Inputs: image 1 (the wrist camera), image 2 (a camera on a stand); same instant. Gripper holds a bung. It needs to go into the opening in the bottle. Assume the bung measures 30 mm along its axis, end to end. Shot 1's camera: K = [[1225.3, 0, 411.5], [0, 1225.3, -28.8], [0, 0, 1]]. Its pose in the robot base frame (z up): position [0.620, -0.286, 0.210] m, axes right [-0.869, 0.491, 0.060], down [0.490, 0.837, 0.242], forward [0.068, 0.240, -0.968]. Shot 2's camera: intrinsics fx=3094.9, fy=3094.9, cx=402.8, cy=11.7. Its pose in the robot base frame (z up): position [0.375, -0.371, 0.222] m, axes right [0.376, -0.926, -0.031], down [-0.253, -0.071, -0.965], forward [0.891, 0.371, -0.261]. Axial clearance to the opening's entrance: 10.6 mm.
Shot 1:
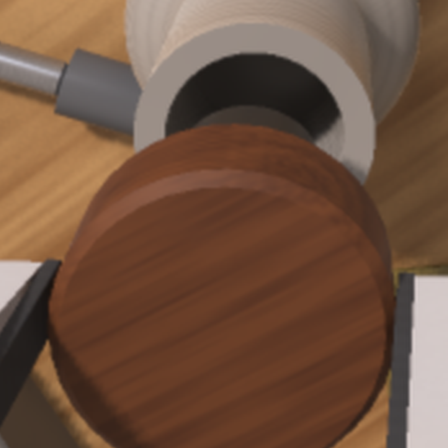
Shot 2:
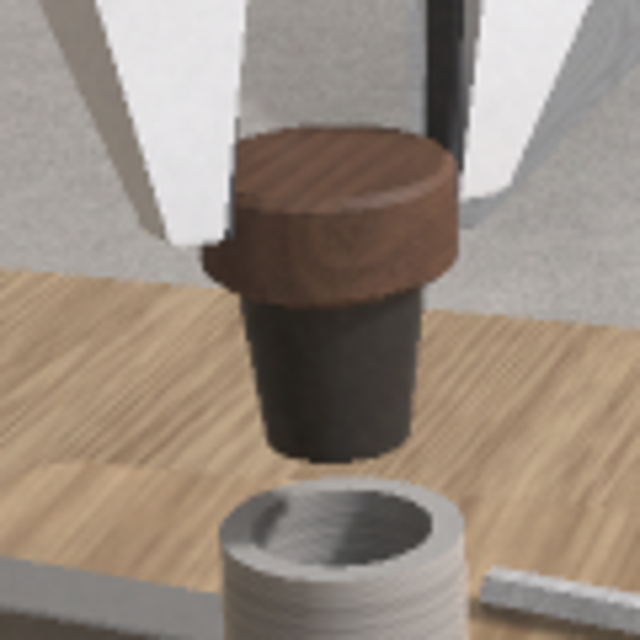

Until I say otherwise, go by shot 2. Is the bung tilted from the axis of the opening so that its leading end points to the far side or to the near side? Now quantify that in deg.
0°
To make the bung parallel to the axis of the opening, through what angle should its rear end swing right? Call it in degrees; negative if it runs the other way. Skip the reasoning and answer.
0
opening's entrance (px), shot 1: [255, 137]
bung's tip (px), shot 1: [248, 177]
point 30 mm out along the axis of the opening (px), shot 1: [232, 269]
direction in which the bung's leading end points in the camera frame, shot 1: [-0.07, -0.24, 0.97]
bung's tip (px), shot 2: [338, 434]
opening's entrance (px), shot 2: [341, 527]
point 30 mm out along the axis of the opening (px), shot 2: [331, 261]
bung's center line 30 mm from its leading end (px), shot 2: [326, 165]
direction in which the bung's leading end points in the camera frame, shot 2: [0.04, 0.96, 0.27]
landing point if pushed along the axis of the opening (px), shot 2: [341, 527]
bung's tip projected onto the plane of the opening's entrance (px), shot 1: [255, 137]
